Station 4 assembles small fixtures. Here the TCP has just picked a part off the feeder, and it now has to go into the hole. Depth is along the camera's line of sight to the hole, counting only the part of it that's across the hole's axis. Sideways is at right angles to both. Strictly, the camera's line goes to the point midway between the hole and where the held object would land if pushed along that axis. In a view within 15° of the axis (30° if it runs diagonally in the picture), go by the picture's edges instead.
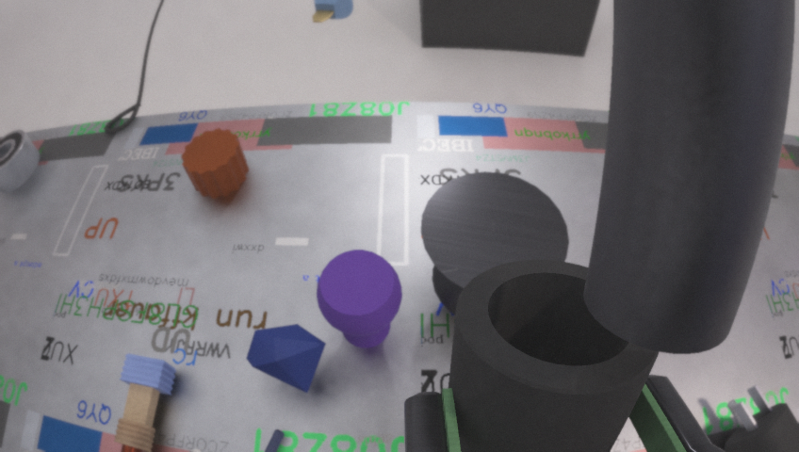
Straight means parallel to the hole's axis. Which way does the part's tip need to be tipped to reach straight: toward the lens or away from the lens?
Away from the lens, by 2°.
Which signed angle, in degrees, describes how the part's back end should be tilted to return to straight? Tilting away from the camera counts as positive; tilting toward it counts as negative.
-2°
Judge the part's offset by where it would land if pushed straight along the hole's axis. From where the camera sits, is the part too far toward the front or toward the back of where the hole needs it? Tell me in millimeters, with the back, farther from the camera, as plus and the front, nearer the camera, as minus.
-7 mm
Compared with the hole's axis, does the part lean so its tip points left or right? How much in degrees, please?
3 deg right
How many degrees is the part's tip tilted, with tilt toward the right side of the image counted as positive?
3°
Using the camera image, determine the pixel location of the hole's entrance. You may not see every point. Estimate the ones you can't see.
(561, 313)
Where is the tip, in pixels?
(658, 304)
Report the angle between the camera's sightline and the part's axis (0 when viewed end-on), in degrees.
61
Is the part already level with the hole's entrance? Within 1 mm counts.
No
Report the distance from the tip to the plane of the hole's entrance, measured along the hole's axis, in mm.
10
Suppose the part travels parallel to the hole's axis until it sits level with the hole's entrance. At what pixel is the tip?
(632, 369)
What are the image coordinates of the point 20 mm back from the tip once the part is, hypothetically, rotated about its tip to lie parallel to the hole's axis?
(706, 133)
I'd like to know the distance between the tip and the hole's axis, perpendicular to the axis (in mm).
14
